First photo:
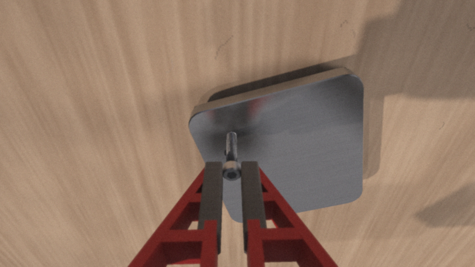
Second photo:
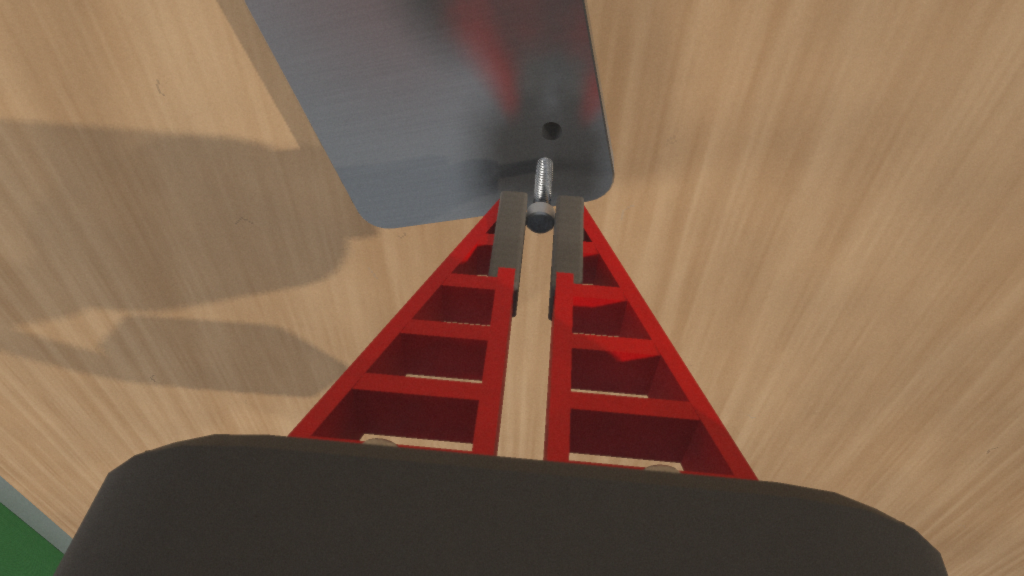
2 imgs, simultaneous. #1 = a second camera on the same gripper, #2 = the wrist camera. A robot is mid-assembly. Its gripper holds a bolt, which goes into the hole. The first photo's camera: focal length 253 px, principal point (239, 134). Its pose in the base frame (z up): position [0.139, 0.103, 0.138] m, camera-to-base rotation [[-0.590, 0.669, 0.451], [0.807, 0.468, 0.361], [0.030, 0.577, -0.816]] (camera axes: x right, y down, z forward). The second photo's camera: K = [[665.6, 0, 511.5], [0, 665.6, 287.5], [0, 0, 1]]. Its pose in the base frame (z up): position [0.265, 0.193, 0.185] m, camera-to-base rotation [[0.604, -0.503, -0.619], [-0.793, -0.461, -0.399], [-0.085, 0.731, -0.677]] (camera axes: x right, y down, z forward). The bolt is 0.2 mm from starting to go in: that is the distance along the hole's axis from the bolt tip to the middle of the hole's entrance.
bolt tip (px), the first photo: (231, 135)
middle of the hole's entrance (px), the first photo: (229, 152)
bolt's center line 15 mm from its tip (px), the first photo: (231, 161)
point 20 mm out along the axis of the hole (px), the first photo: (229, 188)
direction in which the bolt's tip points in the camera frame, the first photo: [-0.03, -0.60, 0.80]
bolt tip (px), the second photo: (545, 164)
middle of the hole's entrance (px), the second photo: (551, 131)
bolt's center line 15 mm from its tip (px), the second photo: (541, 203)
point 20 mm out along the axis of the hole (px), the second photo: (547, 186)
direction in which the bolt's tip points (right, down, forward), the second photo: [0.08, -0.72, 0.69]
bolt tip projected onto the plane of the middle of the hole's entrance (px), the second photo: (545, 163)
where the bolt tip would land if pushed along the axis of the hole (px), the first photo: (231, 135)

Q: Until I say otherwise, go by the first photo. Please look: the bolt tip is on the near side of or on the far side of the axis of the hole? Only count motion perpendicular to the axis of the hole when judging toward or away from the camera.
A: near side

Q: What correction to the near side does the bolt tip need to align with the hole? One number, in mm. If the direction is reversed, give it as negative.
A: -9.1

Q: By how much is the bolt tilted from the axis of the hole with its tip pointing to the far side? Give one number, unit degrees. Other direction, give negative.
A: -1

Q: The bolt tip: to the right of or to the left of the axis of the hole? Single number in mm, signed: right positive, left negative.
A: +0.8

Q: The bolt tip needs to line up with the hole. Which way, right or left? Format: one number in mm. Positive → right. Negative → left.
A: -0.8
